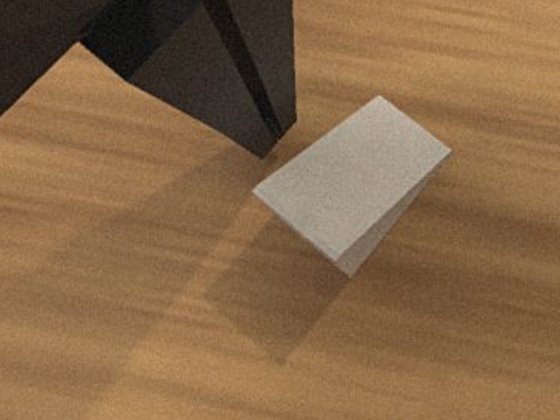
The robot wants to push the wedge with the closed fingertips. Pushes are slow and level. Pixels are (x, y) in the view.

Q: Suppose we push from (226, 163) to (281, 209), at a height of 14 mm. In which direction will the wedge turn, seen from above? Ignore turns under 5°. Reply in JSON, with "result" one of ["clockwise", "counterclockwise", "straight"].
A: {"result": "counterclockwise"}
